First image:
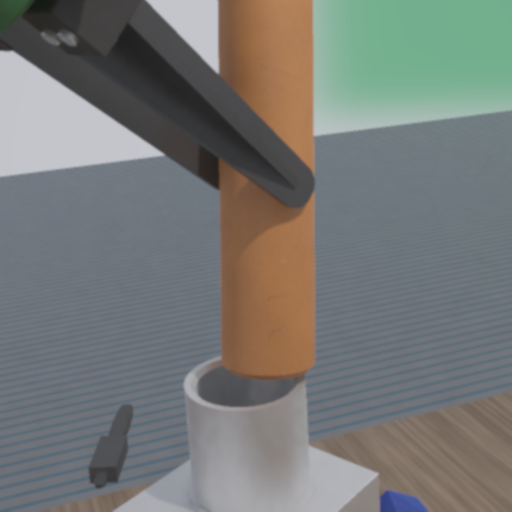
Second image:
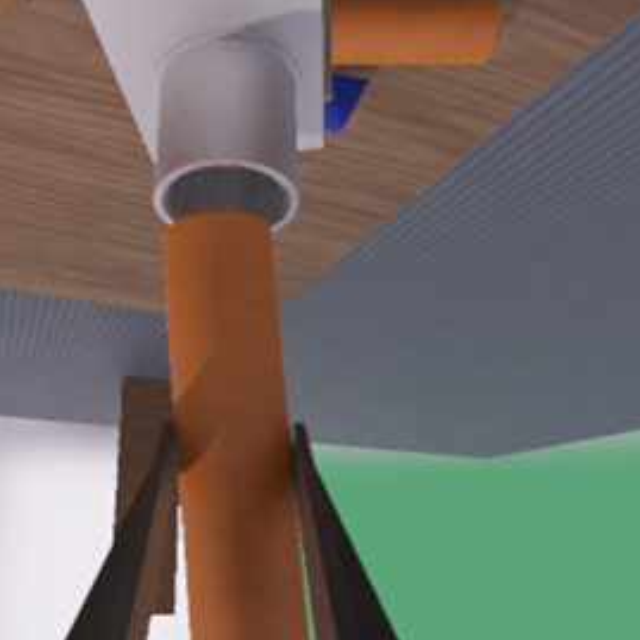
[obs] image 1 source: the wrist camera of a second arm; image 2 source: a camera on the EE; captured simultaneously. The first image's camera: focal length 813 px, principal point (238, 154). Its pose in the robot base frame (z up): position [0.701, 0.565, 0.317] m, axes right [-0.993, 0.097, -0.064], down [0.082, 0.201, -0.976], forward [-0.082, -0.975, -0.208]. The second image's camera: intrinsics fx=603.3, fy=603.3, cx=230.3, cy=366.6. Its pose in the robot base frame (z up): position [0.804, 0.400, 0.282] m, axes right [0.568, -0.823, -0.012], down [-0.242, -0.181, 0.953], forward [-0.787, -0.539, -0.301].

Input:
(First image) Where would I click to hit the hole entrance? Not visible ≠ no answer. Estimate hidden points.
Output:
(244, 379)
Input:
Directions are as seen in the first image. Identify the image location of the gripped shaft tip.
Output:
(268, 366)
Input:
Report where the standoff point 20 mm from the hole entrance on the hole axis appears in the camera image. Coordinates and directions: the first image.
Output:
(240, 322)
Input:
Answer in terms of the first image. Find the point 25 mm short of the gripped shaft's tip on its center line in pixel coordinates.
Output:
(267, 291)
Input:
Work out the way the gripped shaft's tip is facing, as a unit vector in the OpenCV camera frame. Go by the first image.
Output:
[0.01, 1.00, 0.04]
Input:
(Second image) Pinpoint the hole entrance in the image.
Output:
(226, 204)
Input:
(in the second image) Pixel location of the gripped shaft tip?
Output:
(215, 228)
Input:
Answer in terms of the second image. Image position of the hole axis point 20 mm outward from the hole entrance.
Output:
(225, 270)
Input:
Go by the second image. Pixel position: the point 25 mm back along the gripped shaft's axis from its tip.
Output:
(222, 312)
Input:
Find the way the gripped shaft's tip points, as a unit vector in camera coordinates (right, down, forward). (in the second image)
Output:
[-0.08, -0.98, 0.16]
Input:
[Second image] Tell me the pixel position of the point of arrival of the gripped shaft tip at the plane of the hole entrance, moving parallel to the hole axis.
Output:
(216, 220)
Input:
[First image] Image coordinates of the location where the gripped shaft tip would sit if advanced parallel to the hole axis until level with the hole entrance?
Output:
(268, 373)
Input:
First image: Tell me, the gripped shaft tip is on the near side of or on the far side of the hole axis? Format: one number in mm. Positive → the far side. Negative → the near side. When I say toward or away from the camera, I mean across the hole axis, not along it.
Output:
+2.9
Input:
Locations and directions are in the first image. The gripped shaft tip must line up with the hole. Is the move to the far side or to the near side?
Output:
Near side
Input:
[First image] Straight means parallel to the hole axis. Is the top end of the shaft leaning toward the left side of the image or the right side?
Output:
Right side
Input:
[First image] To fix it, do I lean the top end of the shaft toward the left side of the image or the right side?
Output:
Left side
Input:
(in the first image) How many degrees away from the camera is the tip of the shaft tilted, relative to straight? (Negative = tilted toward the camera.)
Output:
-9.6°
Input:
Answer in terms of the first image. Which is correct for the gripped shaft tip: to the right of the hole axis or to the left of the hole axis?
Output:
Right
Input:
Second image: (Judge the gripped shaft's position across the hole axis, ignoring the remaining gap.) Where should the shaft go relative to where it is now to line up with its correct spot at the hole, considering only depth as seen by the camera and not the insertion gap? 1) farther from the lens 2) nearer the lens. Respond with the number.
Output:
2
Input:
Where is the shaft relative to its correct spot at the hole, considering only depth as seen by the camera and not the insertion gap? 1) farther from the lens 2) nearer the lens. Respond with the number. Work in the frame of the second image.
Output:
1
